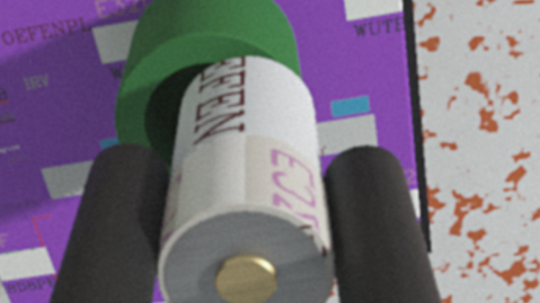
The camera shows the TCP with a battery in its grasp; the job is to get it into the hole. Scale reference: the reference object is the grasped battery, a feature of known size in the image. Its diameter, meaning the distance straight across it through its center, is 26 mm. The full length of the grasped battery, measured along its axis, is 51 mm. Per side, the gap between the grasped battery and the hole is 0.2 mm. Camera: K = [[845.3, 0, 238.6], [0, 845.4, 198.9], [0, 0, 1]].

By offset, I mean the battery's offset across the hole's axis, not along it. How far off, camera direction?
3 mm too close to the camera.

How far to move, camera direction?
3 mm away from the camera.

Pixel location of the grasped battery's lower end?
[247, 117]

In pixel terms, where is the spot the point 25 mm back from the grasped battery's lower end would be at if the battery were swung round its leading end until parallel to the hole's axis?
[249, 186]

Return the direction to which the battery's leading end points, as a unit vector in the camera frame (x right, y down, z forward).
[0.01, -0.55, 0.84]

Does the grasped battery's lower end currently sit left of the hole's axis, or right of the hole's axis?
right

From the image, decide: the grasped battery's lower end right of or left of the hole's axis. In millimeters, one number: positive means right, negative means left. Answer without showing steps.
+7

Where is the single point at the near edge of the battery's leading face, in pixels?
[248, 55]

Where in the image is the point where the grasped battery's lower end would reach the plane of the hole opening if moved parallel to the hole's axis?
[247, 110]

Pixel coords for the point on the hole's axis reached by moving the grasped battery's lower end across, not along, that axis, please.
[210, 131]

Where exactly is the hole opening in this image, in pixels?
[210, 124]

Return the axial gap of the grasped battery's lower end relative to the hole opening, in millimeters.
3

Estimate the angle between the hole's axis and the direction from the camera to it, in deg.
28

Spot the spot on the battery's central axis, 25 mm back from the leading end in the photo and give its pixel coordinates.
[246, 186]
